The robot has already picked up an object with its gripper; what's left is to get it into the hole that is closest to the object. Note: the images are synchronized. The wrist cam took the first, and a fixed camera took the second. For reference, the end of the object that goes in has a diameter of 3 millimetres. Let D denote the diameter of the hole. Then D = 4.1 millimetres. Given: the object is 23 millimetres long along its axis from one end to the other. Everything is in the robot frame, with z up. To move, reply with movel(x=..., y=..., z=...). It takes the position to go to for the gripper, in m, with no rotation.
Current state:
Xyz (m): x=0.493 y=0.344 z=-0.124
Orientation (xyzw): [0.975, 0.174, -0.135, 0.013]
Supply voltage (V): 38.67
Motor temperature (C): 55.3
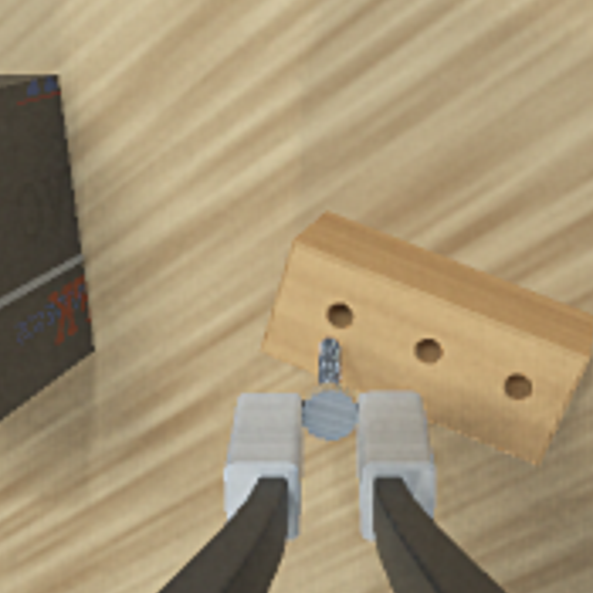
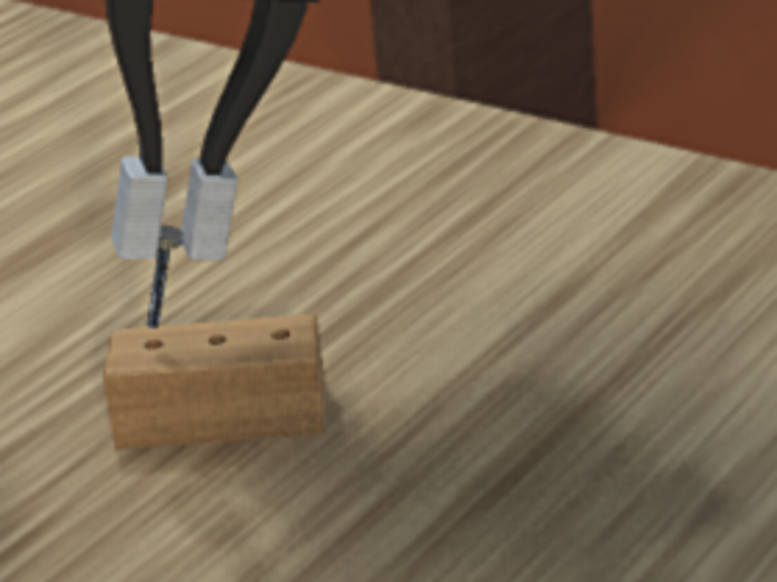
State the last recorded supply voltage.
38.67 V

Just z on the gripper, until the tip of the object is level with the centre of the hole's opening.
movel(x=0.493, y=0.344, z=-0.130)
